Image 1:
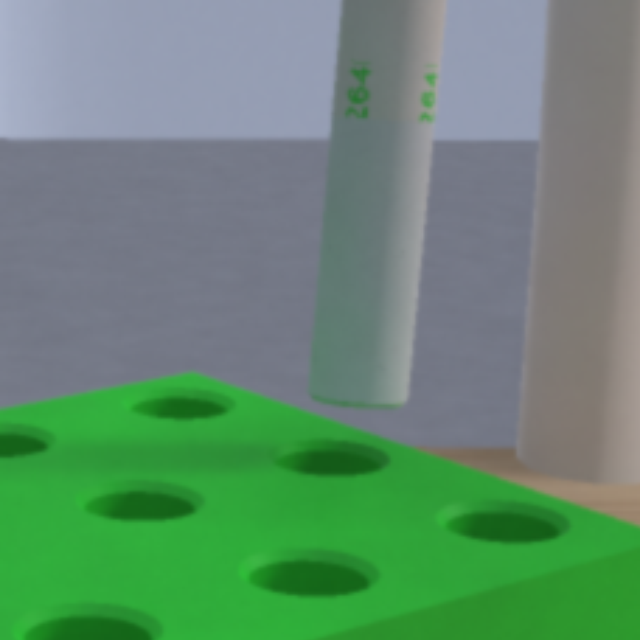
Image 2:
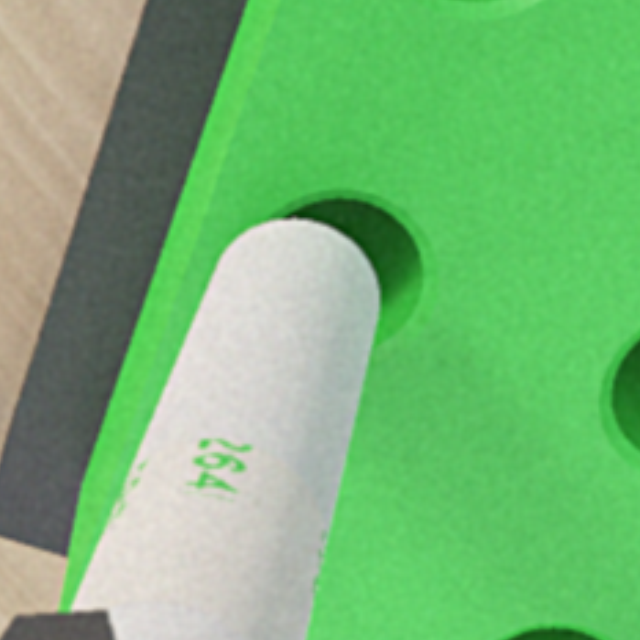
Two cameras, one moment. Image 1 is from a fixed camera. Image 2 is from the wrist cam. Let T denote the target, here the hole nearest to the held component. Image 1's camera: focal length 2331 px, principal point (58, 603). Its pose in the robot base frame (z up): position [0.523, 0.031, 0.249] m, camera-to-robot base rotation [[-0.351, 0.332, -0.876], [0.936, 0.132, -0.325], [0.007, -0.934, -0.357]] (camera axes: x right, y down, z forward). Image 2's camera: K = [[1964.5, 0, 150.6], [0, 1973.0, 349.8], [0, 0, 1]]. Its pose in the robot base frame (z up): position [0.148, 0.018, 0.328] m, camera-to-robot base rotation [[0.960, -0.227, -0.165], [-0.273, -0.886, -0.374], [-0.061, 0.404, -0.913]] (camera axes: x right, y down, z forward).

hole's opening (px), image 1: (328, 457)
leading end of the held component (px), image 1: (357, 401)
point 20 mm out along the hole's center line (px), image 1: (334, 348)
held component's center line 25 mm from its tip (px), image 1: (370, 260)
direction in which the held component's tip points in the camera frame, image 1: [-0.06, 0.97, 0.23]
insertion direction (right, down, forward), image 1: [-0.01, 0.93, 0.36]
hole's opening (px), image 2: (339, 282)
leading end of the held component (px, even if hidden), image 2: (296, 294)
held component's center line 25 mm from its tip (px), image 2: (262, 401)
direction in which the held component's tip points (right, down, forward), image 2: [0.20, -0.43, 0.88]
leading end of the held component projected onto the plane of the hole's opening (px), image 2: (296, 261)
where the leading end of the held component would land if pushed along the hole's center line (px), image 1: (354, 453)

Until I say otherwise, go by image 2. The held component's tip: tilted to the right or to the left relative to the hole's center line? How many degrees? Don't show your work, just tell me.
8° right

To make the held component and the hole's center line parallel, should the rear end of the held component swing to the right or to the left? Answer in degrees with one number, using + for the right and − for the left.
+8

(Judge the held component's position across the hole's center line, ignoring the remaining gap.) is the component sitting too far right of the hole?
no

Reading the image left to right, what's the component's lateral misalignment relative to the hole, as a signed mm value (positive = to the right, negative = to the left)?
-4.7 mm

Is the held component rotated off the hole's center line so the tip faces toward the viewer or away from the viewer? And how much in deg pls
1° toward

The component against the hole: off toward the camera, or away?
toward the camera

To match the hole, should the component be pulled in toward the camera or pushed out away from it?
Pushed out

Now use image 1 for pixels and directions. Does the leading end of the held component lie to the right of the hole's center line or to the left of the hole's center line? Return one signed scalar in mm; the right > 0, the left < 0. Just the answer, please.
+4.5

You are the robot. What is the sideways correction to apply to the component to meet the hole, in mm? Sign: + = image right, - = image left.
-4.5 mm
